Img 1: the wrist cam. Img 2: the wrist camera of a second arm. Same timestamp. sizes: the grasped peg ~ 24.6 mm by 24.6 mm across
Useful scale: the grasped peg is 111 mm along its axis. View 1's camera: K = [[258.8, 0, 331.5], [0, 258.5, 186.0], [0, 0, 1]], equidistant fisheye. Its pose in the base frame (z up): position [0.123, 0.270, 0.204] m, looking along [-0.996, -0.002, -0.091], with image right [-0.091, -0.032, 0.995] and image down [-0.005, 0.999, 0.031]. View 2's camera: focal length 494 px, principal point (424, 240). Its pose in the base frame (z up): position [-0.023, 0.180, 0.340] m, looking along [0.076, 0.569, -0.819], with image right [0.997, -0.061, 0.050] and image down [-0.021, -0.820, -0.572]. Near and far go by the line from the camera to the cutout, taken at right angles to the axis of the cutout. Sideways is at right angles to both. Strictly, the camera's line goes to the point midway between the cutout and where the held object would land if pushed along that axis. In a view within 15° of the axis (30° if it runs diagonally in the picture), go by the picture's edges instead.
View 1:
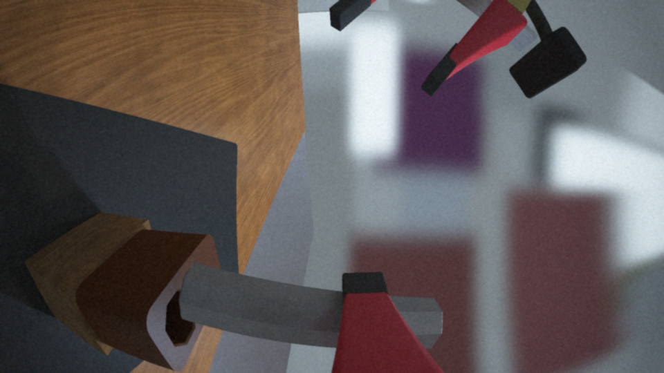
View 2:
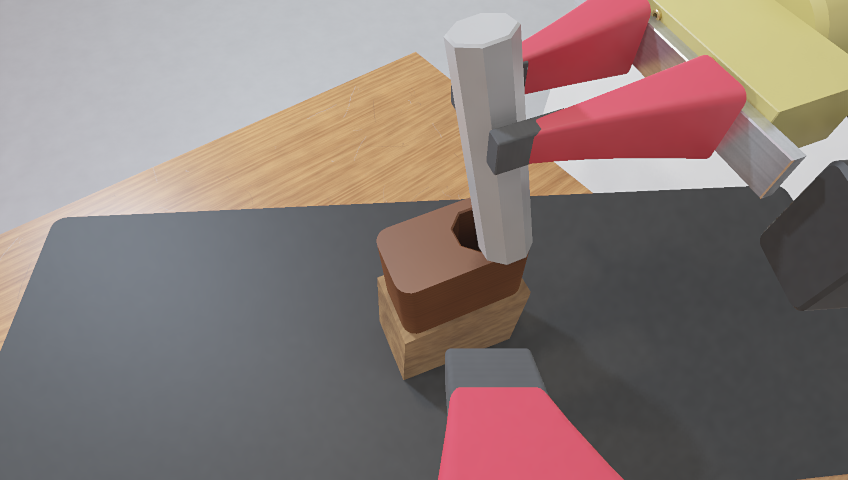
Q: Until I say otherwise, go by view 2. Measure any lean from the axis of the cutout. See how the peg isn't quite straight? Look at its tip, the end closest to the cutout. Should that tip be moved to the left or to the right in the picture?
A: Left
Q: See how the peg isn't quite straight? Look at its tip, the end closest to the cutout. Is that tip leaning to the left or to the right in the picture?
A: Right
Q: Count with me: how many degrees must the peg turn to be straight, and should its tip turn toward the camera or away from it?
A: 9 degrees, away from the camera.
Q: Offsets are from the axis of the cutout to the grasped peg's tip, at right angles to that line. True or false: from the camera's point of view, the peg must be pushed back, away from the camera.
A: True
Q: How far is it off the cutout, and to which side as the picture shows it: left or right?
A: 15 mm to the right
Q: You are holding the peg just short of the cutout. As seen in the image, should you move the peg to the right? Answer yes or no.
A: No
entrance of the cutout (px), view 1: (182, 318)
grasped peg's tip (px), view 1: (189, 290)
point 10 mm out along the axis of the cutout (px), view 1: (198, 321)
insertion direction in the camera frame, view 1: [-1.00, 0.00, 0.00]
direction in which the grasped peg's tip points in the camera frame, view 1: [-0.97, -0.20, -0.14]
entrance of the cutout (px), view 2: (479, 228)
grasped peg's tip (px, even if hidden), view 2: (505, 245)
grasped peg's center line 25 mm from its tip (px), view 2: (501, 209)
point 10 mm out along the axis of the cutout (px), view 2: (480, 217)
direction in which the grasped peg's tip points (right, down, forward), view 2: [0.19, 0.68, 0.71]
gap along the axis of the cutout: 14 mm
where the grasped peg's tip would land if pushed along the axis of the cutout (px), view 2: (502, 259)
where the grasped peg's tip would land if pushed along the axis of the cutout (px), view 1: (164, 286)
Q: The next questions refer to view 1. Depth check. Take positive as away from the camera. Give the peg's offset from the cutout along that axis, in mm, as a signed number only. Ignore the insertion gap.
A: -19
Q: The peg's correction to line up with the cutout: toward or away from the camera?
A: Away
